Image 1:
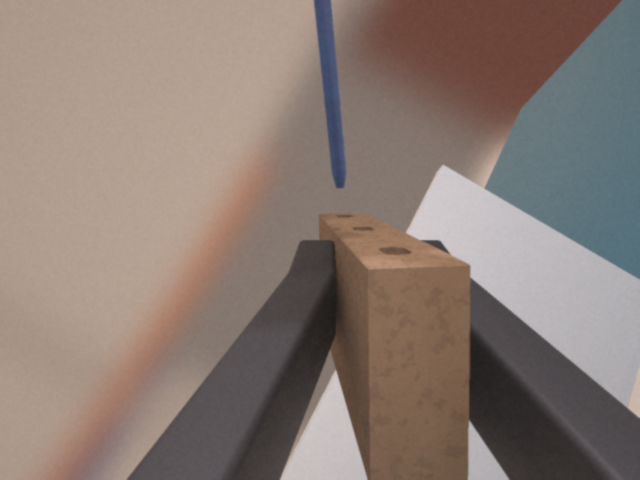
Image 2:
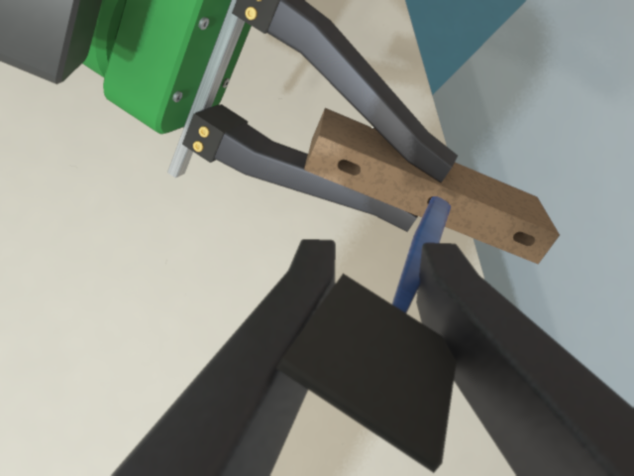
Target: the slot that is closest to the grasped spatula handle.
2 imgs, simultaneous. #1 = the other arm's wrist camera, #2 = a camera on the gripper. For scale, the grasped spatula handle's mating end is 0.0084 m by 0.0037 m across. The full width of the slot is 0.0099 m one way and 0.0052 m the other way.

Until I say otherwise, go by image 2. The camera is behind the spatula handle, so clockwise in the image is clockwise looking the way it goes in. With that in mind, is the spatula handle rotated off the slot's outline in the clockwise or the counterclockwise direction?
It's rotated off in the clockwise direction.

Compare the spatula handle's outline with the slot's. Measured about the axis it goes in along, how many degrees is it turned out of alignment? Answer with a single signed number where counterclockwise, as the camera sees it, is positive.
-4.0 degrees

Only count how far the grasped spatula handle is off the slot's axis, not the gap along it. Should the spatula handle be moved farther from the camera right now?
Yes

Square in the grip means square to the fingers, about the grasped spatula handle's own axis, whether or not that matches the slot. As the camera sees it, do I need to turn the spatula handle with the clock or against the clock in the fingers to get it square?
against

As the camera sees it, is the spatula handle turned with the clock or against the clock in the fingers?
with

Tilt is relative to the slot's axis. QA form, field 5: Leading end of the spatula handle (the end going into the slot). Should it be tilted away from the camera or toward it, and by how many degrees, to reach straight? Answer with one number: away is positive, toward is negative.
-15.4°

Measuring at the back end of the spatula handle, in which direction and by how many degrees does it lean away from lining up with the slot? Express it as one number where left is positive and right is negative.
+8.5°

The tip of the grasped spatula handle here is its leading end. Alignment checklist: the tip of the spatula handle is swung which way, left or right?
right
